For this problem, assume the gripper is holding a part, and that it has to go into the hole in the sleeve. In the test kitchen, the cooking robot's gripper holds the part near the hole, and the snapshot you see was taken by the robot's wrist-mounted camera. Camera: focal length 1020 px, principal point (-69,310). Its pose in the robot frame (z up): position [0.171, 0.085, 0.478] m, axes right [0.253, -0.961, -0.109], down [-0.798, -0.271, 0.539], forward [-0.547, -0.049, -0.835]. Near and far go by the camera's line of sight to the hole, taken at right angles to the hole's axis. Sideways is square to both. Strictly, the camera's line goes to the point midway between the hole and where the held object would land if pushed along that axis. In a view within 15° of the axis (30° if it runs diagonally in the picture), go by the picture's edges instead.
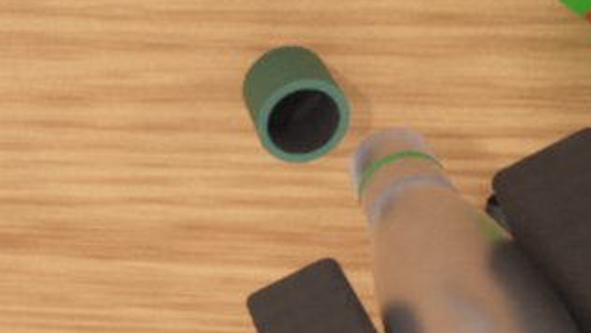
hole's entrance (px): (303,122)
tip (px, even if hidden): (389,164)
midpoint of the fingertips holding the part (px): (437,275)
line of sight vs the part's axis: 24.8°
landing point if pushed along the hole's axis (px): (347,98)
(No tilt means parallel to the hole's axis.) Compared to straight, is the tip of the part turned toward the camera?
No
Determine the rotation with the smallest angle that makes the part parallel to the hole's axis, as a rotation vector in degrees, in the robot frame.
[5, -1, 0]
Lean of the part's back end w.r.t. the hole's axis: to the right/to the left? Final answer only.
left
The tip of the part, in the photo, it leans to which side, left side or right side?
right
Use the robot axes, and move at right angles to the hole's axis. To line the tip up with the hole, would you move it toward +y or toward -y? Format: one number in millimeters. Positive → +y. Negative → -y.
4.4
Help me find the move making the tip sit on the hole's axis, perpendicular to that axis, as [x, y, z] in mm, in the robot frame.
[-5.2, 4.4, 0.0]
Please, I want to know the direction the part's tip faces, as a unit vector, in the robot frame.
[-0.02, -0.09, -1.00]
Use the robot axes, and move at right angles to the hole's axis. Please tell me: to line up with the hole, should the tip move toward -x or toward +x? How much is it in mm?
-x, 5.2 mm
